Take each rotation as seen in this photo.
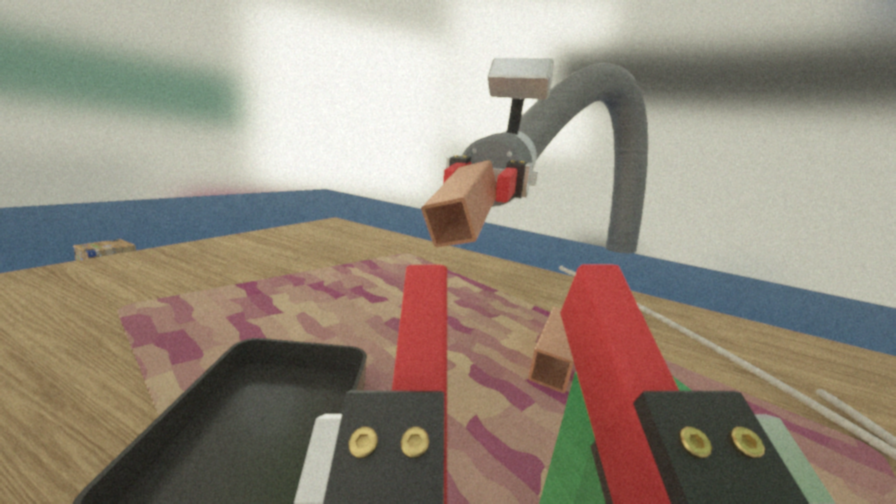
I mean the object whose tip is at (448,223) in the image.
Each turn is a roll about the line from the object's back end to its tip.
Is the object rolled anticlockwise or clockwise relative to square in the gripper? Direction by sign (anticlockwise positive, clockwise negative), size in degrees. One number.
18
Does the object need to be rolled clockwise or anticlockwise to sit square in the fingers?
clockwise
